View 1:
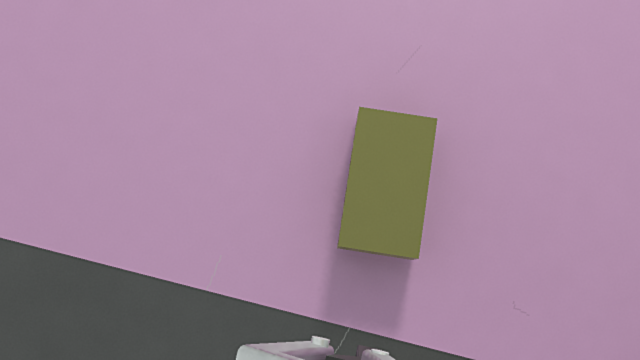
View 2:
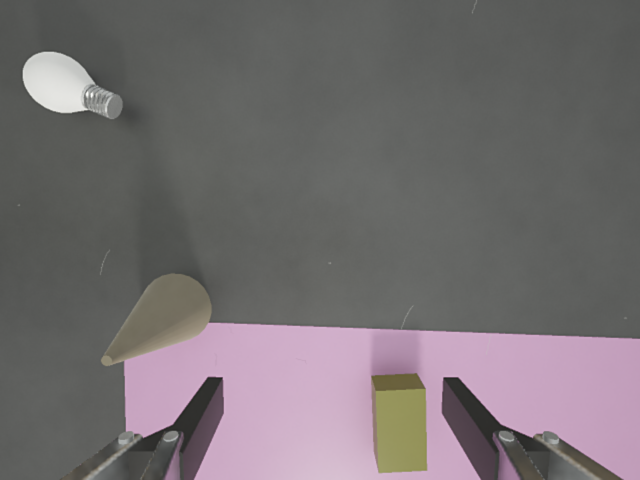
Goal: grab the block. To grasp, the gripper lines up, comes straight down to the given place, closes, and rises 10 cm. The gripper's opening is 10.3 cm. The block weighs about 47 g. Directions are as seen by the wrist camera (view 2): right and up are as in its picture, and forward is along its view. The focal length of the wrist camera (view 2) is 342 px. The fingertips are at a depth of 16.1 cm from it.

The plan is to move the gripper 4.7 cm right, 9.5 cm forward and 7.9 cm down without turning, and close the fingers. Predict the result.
It's held firmly, and lifts cleanly.
